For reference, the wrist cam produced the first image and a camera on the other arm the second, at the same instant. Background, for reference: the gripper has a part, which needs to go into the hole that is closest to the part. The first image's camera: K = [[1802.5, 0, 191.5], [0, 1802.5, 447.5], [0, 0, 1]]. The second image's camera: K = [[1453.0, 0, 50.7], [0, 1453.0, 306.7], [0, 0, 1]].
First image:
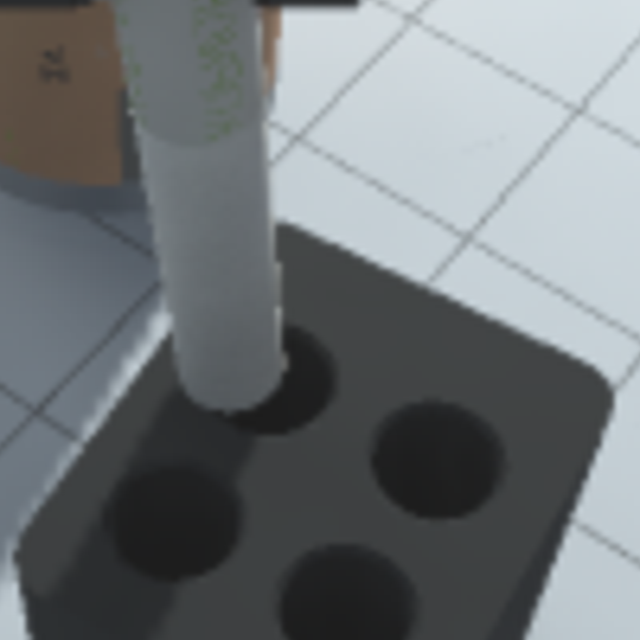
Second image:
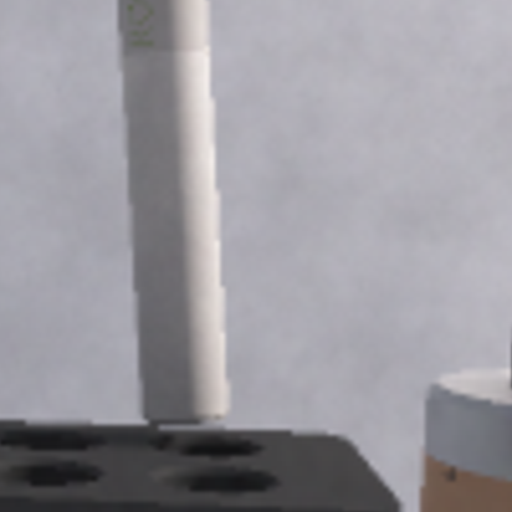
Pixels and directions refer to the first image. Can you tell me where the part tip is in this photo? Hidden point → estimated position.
[231, 368]

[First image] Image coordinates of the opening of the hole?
[270, 378]

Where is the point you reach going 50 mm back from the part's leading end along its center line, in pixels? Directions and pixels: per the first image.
[200, 117]

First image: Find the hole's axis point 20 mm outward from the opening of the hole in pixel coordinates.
[277, 284]

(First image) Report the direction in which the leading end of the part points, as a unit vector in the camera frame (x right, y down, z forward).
[0.08, 0.45, 0.89]

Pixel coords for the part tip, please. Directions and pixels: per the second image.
[185, 419]

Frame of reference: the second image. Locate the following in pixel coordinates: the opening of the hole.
[205, 445]

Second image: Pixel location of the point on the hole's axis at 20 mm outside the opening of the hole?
[210, 309]

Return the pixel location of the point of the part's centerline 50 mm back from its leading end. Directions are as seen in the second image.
[166, 83]

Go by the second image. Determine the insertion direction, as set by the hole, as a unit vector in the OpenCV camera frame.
[-0.03, 0.99, 0.10]

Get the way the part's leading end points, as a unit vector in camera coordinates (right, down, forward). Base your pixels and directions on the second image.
[0.06, 1.00, 0.05]

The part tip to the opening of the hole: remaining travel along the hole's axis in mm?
3.0 mm

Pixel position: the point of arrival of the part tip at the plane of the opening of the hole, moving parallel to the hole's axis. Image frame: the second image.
[184, 439]

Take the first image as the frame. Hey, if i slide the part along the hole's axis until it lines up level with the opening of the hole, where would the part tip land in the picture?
[230, 381]

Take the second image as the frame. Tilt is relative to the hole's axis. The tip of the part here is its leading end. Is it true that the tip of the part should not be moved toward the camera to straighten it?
Yes

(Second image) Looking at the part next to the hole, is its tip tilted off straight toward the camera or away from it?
Its tip is tilted off toward the camera.

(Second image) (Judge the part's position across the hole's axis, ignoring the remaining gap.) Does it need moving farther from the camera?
No.

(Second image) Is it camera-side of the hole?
No.
